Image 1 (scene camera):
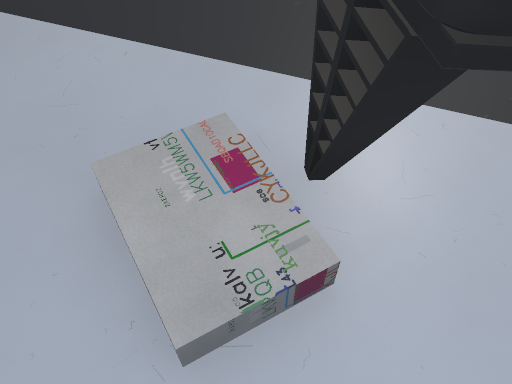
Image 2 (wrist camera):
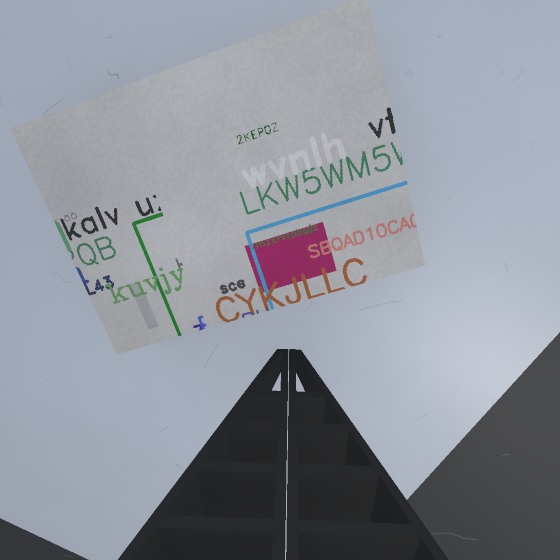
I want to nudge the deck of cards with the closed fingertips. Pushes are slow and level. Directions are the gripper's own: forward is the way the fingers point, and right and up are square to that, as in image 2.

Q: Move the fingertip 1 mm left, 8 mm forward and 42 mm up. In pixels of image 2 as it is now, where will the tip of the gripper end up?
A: (286, 213)

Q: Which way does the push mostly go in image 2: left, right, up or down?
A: up

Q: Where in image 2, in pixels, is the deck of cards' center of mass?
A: (230, 198)

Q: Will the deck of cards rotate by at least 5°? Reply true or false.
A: true
